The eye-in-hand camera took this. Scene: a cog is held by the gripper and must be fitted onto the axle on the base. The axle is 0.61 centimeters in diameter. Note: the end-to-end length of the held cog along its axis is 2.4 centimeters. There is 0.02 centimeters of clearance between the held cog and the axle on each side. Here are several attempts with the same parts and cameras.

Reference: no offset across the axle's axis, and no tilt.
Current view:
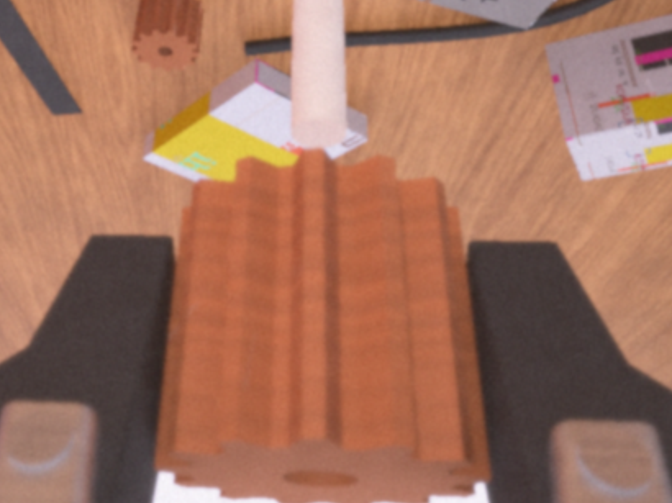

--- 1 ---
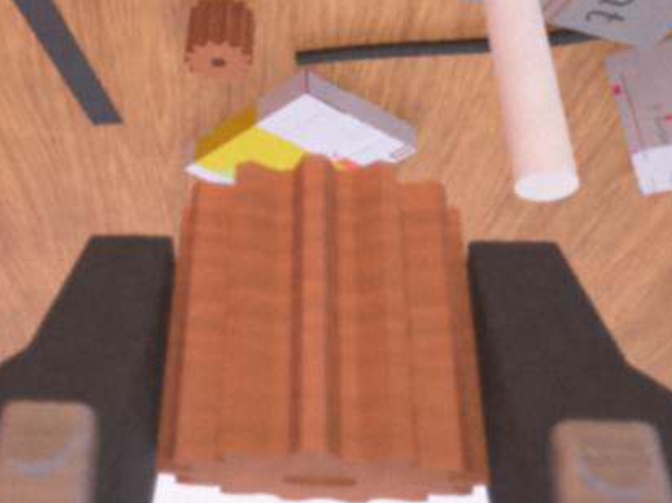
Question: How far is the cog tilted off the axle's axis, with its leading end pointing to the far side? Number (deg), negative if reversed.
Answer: -3
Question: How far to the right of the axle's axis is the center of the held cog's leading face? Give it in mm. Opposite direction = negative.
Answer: -22.6
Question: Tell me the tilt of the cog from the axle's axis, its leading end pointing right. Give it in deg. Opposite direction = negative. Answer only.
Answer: +1

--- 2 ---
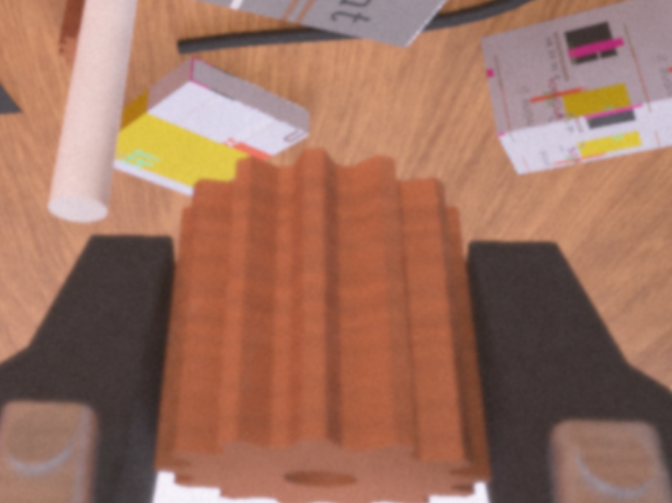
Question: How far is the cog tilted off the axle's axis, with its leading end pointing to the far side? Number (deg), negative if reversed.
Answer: +2
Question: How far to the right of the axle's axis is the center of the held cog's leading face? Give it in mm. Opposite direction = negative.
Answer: +24.7
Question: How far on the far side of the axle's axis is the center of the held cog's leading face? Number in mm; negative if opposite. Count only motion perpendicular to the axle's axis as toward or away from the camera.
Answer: -2.6
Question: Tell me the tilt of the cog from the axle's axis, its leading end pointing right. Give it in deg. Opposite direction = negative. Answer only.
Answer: +1

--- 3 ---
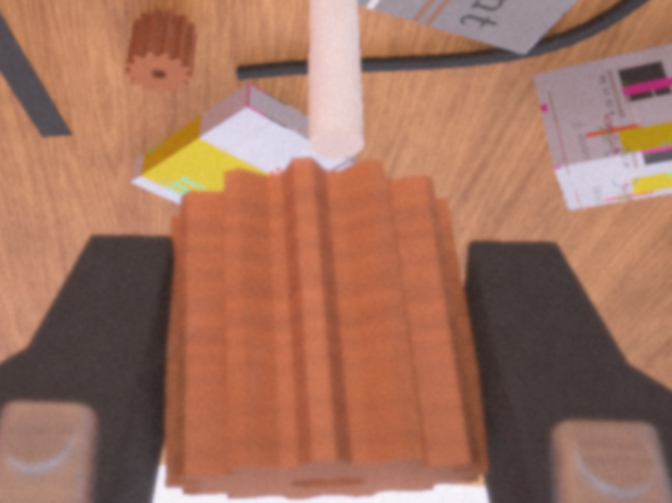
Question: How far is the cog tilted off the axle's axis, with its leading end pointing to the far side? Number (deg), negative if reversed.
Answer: -7
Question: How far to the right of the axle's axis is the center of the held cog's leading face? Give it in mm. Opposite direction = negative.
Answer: -3.0
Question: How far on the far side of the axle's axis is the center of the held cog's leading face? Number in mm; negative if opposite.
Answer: -2.9
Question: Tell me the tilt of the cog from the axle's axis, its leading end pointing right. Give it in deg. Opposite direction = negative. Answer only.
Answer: -4

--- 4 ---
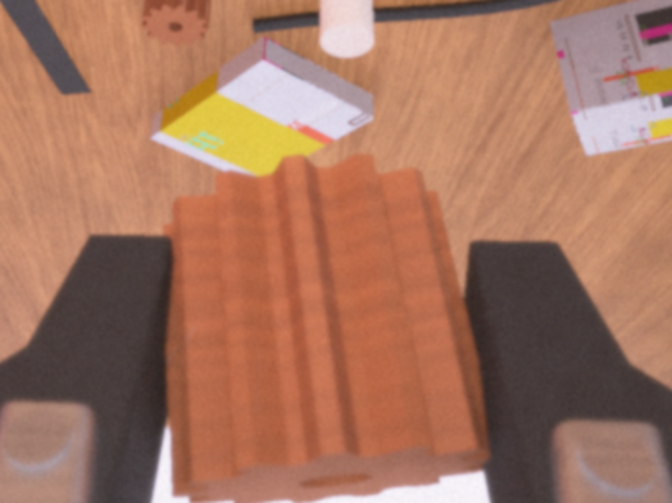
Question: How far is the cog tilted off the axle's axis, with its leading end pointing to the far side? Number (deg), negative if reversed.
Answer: -3
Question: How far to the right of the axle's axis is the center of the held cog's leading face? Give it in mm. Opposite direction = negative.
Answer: -5.2
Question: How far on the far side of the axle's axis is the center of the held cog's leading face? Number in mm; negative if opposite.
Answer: +2.5
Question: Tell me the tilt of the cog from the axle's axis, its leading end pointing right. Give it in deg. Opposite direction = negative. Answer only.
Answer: -8
